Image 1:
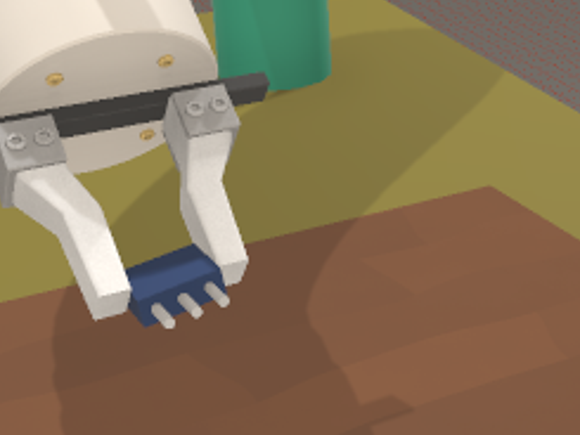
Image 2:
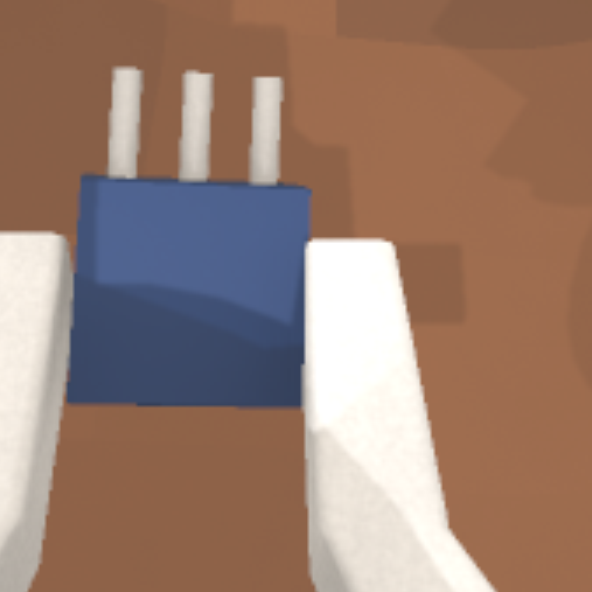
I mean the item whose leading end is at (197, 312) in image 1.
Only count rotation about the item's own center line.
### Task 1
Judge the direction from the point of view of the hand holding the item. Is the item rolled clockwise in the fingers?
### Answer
Yes
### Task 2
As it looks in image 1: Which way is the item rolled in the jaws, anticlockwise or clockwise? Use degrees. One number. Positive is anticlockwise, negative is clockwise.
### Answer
+9
